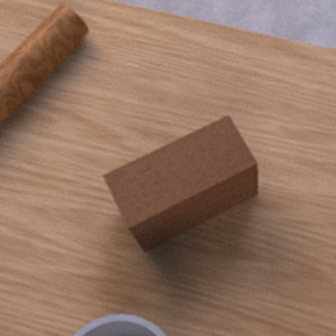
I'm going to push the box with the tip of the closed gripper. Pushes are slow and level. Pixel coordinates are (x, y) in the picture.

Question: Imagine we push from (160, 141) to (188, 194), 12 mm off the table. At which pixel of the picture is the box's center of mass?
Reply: (185, 185)

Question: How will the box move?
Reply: It slides along with almost no turn.
